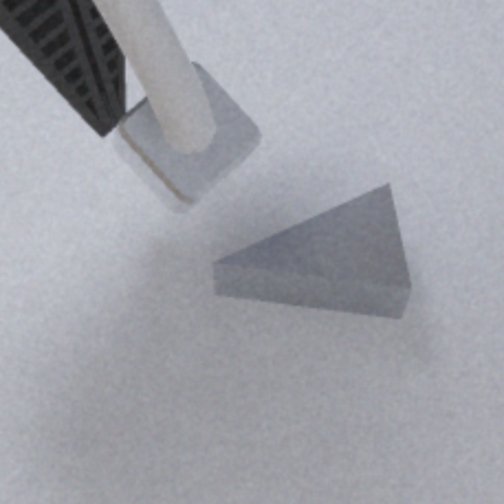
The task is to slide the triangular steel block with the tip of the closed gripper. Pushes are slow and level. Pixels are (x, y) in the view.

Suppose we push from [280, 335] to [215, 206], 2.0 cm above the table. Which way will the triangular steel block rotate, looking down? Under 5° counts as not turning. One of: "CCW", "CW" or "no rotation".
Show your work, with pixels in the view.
In the view, it goes mostly up.
The center of mass is at [335, 261].
The push's line passes left of the center of mass.
Pushing up, left of the center of mass, turns it clockwise.
Answer: CW
